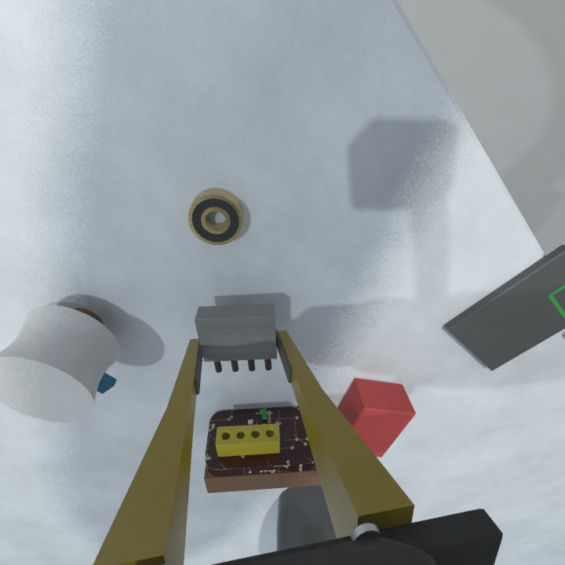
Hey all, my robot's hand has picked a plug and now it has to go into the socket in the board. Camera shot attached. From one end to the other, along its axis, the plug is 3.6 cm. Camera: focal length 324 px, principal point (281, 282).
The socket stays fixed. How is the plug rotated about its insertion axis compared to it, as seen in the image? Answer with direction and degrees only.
clockwise 2.6 degrees
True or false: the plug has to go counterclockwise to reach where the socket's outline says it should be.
True.
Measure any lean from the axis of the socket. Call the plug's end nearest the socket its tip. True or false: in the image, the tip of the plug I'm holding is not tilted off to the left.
True
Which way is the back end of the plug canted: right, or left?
It's canted left.
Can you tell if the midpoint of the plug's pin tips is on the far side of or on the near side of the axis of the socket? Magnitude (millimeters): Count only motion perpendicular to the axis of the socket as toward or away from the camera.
Far side, 5.9 mm
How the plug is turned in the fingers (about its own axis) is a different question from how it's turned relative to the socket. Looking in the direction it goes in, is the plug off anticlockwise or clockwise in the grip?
clockwise
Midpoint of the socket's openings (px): (248, 433)
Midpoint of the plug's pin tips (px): (243, 369)
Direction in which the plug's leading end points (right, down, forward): [0.03, 0.83, 0.56]
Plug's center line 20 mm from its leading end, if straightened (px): (241, 338)
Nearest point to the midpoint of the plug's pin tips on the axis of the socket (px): (242, 379)
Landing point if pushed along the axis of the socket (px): (248, 423)
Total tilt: 2.2°
